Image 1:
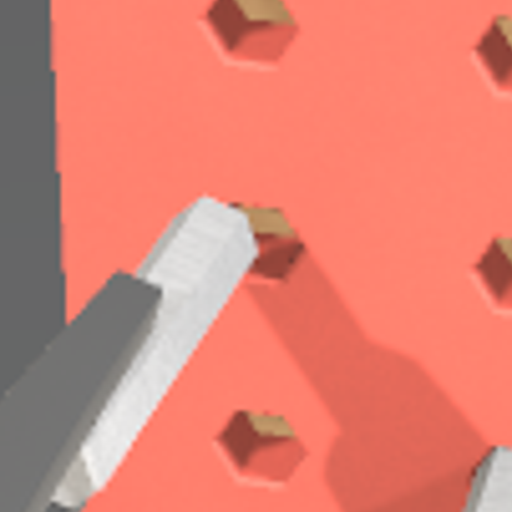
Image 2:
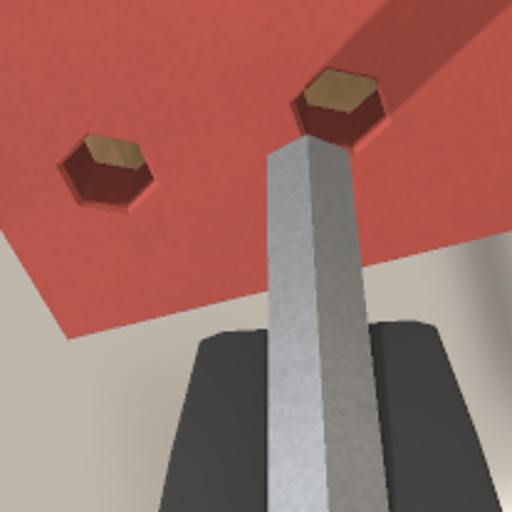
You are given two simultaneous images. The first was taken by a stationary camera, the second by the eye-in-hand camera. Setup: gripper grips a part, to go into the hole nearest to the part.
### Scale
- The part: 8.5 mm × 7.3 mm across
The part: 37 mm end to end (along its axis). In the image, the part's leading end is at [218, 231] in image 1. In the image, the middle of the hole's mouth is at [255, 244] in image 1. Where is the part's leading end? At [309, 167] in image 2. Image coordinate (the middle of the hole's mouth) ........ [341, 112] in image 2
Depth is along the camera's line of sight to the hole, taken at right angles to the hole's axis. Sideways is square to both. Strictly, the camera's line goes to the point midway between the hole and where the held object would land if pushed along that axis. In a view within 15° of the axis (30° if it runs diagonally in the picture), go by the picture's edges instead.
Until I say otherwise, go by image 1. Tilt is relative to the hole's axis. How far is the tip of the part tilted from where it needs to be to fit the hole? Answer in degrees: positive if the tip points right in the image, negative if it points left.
+6°
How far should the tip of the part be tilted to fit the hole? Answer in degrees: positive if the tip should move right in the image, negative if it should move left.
-6°
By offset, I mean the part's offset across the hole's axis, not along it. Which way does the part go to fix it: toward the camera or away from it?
Away from the camera, 2.8 mm.
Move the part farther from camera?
Yes
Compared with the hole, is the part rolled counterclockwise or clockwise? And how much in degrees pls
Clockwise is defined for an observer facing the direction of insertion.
clockwise, 14°
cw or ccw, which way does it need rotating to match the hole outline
ccw
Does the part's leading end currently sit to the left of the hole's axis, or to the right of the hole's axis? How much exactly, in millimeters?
left, 3.6 mm
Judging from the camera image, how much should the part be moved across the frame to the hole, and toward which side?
3.6 mm toward the right
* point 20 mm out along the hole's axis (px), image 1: [199, 371]
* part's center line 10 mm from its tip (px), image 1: [177, 292]
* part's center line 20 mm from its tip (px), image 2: [318, 335]
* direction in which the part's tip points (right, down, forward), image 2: [-0.06, -0.62, 0.78]
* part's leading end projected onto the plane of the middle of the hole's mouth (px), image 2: [308, 143]
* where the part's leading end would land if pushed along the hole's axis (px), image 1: [229, 206]
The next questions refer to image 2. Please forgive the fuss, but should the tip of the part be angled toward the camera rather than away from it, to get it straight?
No
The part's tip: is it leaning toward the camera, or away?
toward
